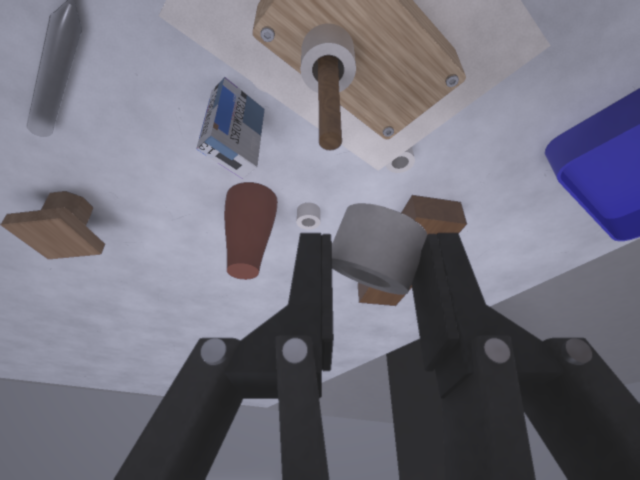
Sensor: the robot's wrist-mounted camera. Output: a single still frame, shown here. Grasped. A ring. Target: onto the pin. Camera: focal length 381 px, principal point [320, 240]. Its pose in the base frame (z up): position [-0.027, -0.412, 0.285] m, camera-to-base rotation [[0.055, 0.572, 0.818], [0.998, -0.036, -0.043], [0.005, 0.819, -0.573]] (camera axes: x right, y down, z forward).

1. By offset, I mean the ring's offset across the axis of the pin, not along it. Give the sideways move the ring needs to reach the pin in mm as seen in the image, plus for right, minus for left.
-14.8 mm
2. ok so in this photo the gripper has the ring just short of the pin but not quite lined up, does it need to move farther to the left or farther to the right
farther to the left
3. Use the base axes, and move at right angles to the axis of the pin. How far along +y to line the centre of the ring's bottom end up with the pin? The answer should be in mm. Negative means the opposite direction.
-14.3
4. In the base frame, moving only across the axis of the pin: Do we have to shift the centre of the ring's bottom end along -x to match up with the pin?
No
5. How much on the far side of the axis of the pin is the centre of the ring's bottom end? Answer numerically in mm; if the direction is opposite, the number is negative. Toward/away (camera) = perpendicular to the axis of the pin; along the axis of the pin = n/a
-5.7
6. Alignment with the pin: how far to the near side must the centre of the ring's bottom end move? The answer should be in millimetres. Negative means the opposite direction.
-5.7
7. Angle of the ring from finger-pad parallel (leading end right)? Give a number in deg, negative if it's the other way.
22
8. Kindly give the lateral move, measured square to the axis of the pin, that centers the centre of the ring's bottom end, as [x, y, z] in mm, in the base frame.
[6.8, -14.3, 0.0]
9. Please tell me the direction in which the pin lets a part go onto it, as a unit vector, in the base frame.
[0.00, 0.00, -1.00]
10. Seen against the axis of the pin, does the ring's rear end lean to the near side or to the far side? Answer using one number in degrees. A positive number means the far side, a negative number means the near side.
17
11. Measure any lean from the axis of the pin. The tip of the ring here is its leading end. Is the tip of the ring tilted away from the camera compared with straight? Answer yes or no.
no
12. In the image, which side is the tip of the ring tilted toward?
Right
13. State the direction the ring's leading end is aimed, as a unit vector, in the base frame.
[-0.30, 0.40, -0.87]
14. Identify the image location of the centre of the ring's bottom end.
[386, 223]
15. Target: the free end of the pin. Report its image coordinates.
[330, 144]
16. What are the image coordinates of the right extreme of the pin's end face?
[338, 143]
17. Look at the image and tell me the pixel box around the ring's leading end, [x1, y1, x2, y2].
[346, 202, 428, 242]
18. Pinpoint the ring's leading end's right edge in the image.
[427, 237]
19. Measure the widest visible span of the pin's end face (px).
16
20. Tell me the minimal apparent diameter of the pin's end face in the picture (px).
12
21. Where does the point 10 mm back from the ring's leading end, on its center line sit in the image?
[373, 257]
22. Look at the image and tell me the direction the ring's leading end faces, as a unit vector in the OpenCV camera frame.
[0.38, -0.89, 0.24]
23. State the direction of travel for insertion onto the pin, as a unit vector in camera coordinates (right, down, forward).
[-0.01, -0.82, 0.57]
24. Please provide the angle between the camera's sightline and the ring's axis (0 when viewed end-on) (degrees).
70
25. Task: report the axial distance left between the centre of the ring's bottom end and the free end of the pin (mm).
40.3
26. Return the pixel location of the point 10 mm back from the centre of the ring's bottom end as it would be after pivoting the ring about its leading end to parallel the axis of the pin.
[390, 255]
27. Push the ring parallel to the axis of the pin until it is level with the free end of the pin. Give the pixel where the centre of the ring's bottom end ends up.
[373, 126]
